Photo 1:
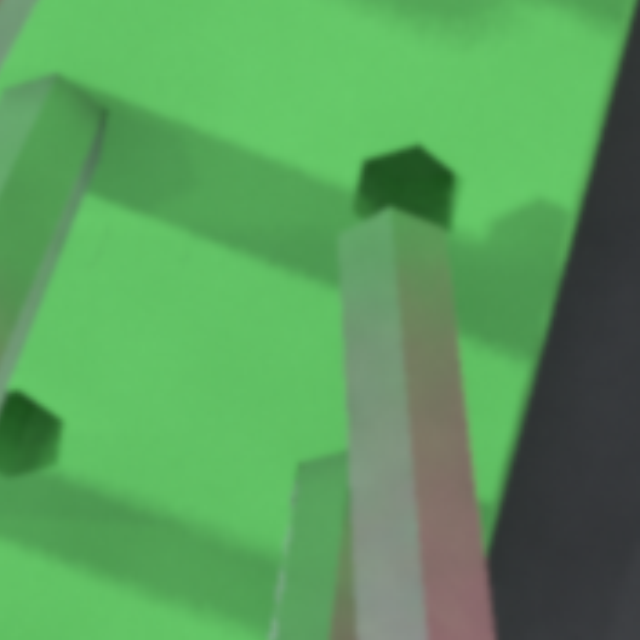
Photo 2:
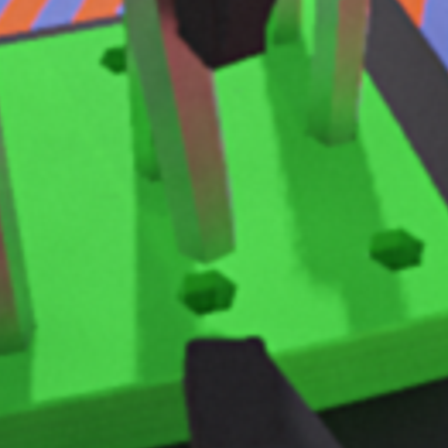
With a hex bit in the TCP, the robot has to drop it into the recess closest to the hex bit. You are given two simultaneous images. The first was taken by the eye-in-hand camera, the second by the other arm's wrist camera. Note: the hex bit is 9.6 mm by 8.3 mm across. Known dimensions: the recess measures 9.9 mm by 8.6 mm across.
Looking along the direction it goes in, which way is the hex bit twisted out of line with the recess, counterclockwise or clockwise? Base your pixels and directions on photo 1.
It's twisted 13° counterclockwise out of line.

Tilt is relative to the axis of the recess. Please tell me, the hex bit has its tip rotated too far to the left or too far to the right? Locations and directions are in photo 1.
Too far to the left.

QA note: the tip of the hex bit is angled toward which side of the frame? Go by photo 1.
Left

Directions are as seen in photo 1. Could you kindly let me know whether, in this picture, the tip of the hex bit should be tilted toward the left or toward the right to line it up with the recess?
The tip should be tilted toward the right.

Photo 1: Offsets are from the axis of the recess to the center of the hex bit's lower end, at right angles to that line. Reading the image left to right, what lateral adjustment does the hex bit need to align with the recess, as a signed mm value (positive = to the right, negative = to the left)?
+0.8 mm

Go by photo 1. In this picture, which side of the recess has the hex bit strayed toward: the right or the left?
It has strayed toward the left.

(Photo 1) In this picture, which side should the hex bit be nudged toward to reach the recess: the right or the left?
It should be nudged toward the right.

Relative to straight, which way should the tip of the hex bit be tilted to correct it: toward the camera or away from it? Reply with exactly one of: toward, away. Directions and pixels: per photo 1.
away
